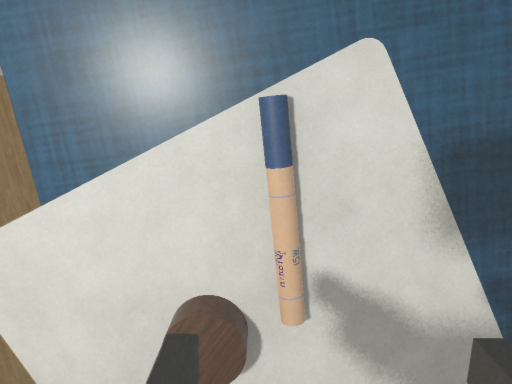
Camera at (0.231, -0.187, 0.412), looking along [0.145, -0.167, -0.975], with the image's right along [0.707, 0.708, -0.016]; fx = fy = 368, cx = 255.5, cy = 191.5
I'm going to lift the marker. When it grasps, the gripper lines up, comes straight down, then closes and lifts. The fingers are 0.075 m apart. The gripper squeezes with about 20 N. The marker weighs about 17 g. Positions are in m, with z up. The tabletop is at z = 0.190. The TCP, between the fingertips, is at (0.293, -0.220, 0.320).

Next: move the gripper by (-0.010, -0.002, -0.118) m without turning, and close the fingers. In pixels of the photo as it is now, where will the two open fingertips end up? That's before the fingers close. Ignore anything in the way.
(217, 214) and (344, 216)

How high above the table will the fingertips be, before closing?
0.012 m

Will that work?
No.
